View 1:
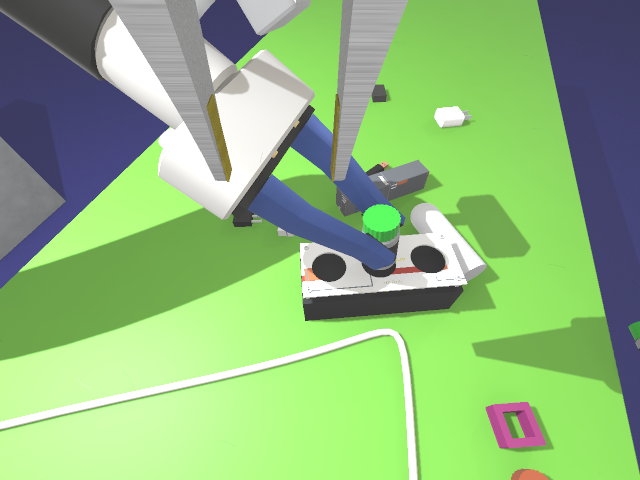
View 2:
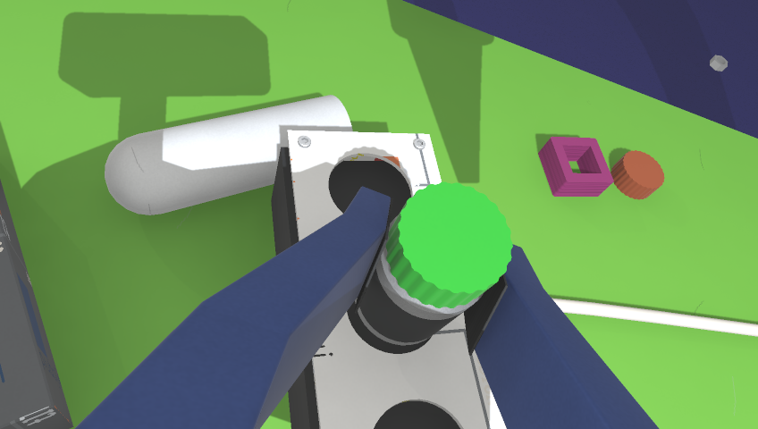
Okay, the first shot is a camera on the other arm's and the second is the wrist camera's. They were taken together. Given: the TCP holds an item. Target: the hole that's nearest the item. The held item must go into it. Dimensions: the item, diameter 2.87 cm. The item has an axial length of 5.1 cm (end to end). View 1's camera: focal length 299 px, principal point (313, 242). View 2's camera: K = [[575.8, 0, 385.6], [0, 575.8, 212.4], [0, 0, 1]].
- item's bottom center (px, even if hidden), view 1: (379, 257)
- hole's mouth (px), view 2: (393, 306)
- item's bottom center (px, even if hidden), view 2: (399, 299)
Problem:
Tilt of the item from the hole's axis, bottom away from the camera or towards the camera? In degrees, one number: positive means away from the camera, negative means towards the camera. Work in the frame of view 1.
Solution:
-0.2
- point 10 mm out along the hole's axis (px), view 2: (402, 294)
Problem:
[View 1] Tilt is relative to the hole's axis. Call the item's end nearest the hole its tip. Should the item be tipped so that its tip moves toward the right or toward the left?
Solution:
Its tip should move toward the left.
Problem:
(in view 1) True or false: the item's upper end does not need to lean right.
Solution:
false
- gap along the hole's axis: 8.0 mm
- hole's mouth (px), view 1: (378, 262)
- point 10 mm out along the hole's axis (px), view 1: (380, 256)
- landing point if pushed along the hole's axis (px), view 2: (392, 308)
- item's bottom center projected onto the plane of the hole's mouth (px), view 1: (377, 262)
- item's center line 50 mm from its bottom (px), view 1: (381, 218)
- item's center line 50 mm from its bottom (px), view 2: (455, 237)
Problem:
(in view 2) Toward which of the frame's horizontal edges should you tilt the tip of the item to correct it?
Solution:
Toward the bottom edge
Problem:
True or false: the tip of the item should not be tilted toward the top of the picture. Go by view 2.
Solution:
True
